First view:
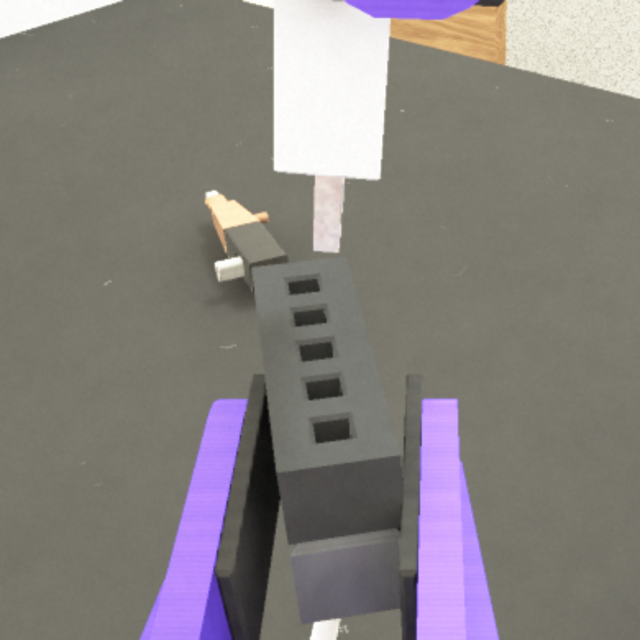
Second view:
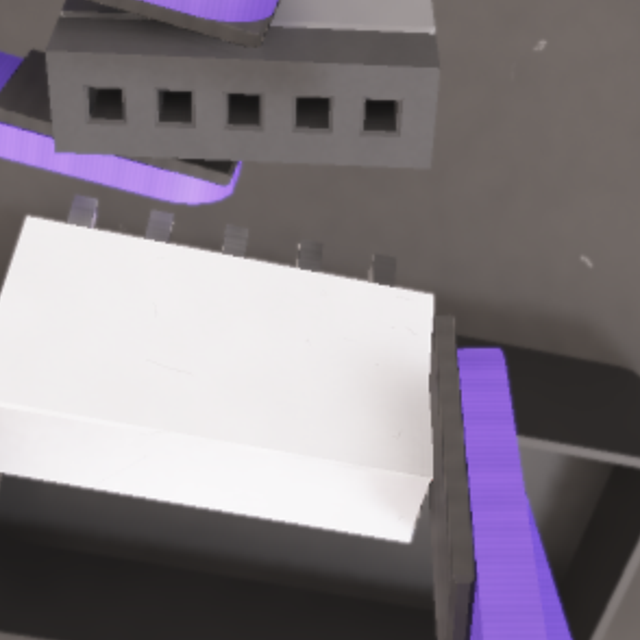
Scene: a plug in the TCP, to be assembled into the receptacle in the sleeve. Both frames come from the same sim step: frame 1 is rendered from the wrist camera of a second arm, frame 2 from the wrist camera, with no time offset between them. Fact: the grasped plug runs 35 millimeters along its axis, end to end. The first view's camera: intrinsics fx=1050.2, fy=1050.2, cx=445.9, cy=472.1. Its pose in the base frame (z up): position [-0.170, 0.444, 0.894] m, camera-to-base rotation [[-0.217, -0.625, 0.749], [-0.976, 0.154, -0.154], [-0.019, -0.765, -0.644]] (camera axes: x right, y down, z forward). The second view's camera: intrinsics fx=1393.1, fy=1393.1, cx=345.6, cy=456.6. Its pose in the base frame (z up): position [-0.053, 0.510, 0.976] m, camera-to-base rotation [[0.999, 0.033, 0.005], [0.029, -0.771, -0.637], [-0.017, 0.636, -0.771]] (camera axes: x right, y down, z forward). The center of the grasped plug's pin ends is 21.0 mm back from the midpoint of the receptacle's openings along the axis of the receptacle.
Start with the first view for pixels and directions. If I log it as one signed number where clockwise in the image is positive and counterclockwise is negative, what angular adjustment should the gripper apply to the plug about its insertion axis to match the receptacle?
-9°

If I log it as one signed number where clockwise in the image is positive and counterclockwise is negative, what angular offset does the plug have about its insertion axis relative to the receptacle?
9°

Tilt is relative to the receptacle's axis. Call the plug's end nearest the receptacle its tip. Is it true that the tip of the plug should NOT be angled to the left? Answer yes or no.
yes

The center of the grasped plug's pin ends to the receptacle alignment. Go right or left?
left

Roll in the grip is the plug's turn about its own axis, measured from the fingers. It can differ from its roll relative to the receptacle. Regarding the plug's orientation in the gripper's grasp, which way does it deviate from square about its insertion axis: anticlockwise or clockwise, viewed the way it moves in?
Clockwise

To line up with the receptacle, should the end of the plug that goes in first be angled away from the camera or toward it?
toward

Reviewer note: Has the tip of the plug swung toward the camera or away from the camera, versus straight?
The tip has swung 2° away from the camera.

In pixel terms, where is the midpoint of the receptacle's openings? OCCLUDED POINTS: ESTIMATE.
[316, 348]

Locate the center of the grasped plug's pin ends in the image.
[334, 173]

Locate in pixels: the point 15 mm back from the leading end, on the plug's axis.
[339, 27]

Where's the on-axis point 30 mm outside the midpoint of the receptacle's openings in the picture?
[285, 92]

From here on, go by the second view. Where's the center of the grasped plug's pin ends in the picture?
[236, 235]

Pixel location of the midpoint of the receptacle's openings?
[243, 111]

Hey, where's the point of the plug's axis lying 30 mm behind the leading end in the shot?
[204, 436]

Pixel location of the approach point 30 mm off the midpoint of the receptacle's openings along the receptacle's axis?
[227, 245]

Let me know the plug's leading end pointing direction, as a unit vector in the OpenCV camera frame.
[0.04, -0.72, 0.69]

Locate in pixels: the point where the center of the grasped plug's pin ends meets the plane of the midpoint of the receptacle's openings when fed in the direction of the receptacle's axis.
[246, 144]

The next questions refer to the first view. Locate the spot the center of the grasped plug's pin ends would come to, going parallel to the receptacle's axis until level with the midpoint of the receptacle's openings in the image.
[350, 342]

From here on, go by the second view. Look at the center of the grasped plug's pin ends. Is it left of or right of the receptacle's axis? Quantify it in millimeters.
right, 1 mm

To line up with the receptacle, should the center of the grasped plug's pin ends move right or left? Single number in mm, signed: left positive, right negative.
+1

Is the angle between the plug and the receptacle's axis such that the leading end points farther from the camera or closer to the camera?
closer

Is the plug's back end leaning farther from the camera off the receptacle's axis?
yes
